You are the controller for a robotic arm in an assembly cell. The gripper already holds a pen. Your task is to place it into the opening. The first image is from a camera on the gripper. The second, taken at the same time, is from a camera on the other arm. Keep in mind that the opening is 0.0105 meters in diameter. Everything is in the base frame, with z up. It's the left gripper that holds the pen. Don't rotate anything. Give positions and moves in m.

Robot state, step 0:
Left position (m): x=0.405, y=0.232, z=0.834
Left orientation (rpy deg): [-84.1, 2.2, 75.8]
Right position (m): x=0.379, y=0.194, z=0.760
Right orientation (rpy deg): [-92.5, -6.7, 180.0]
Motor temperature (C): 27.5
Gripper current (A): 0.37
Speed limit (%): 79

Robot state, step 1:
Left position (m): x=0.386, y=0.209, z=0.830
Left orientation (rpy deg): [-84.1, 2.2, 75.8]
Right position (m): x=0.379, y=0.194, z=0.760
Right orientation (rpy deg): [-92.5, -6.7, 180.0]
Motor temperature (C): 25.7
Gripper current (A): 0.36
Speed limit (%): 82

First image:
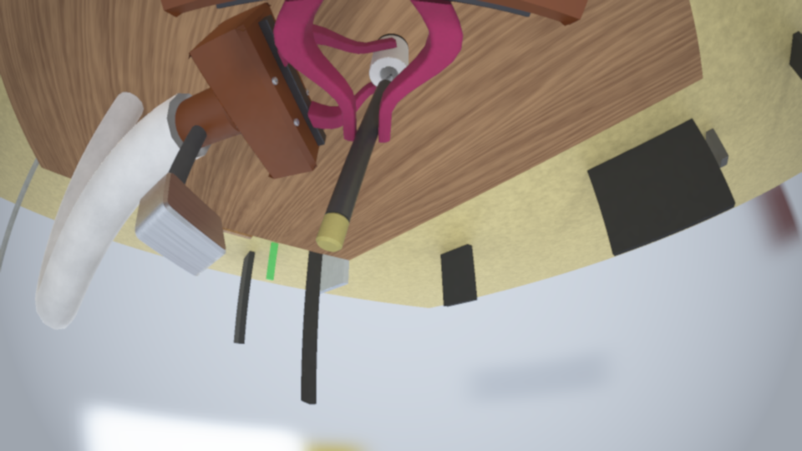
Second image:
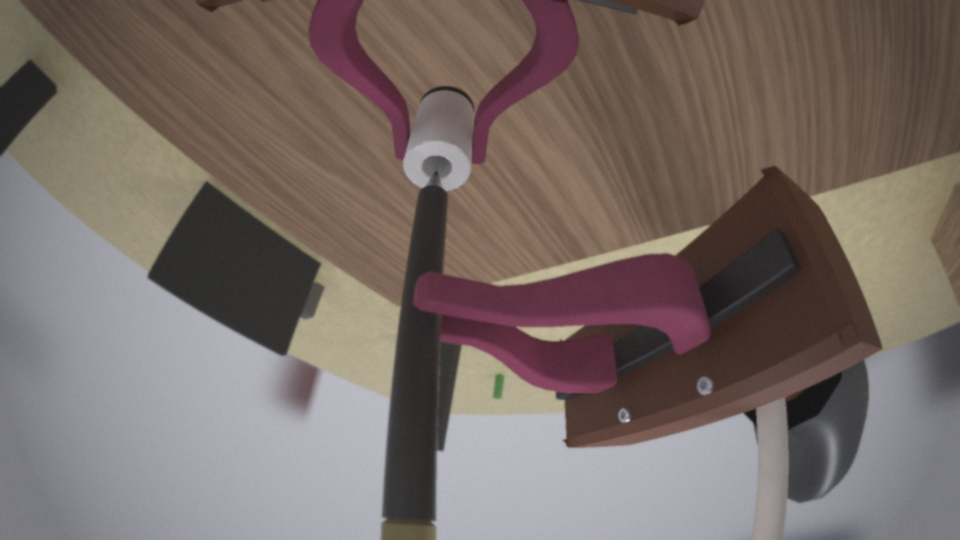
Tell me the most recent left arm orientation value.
[-84.1, 2.2, 75.8]
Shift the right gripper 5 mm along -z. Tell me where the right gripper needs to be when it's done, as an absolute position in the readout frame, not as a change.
x=0.379, y=0.194, z=0.755
